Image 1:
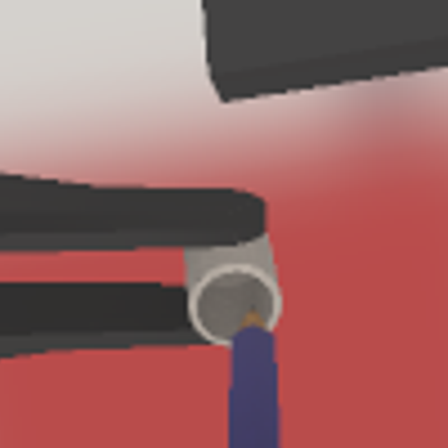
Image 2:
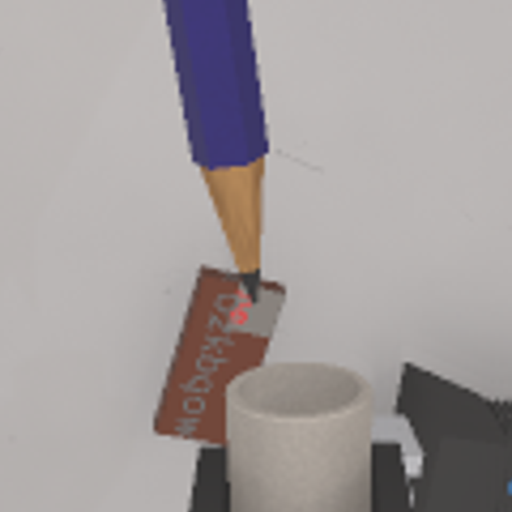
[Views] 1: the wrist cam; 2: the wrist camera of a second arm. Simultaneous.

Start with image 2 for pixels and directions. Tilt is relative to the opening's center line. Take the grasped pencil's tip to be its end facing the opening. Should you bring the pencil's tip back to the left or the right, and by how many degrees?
The left, 7°

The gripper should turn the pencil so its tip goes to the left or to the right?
So the tip goes to the left.

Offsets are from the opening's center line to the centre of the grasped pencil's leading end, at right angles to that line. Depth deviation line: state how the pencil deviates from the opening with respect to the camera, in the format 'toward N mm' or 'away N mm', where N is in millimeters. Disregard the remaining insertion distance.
away 2.7 mm

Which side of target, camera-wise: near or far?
Far.

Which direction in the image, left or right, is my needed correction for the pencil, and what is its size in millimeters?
Right, 5.3 mm

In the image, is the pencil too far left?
Yes

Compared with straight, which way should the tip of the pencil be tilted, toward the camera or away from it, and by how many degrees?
Toward the camera, 4°

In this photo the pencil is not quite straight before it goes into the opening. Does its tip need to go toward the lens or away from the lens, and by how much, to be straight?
Toward the lens, 4°
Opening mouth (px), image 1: x=235, y=307
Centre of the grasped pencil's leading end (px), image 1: x=252, y=308
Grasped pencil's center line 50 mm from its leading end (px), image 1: x=254, y=426
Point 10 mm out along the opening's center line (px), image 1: x=239, y=331
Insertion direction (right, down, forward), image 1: [-0.06, -0.63, 0.78]
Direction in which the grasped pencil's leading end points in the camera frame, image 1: [0.01, -0.53, 0.85]
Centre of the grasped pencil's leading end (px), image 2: x=254, y=302
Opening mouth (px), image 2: x=298, y=388
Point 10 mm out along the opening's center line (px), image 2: x=297, y=314
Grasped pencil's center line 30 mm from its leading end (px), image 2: x=214, y=58
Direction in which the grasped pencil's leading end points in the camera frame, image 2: [0.13, 0.84, 0.52]
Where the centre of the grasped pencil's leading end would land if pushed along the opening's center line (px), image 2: x=257, y=381
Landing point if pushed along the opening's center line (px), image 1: x=248, y=282

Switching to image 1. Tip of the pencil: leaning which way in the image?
Right

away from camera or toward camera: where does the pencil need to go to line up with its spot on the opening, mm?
away from camera, 5.0 mm
